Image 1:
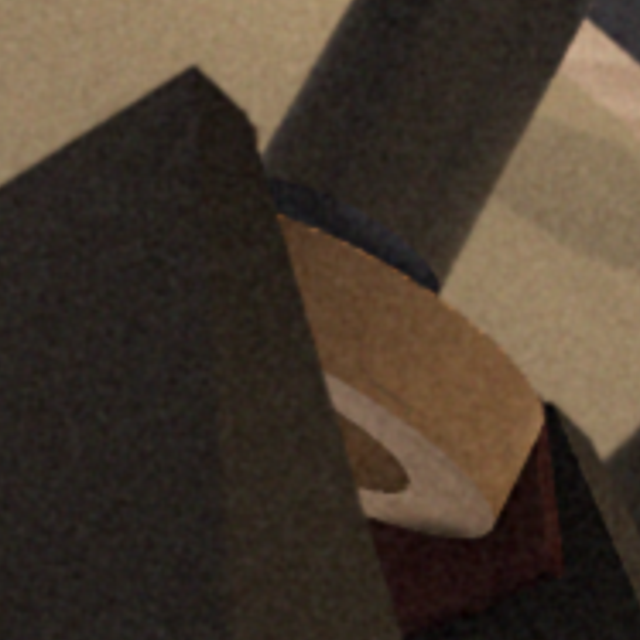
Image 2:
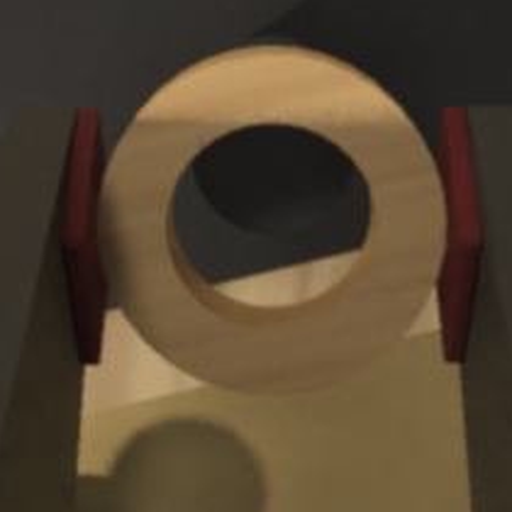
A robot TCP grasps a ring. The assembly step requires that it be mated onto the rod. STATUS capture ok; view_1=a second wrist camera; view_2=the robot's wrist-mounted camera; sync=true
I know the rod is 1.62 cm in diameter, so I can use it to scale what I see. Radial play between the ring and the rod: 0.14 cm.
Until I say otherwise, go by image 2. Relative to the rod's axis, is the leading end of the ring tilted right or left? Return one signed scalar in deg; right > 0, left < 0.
0.0
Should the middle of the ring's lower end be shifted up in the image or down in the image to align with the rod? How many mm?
Up, 4.2 mm
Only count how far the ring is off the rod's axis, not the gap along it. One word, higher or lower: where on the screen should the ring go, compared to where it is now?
higher
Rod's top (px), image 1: [338, 244]
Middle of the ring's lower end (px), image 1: [337, 322]
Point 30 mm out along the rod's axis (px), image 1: [130, 616]
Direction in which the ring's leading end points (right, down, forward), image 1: [0.46, -0.82, 0.34]
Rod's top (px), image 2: [272, 155]
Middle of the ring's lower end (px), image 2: [271, 209]
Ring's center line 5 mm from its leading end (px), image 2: [271, 220]
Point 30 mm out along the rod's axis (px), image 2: [273, 219]
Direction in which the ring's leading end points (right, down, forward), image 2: [-0.02, -0.13, 0.99]
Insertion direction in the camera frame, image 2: [-0.02, -0.13, 0.99]
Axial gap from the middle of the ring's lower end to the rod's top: 6.2 mm
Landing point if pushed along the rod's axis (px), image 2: [271, 196]
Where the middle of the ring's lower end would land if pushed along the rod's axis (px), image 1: [378, 248]
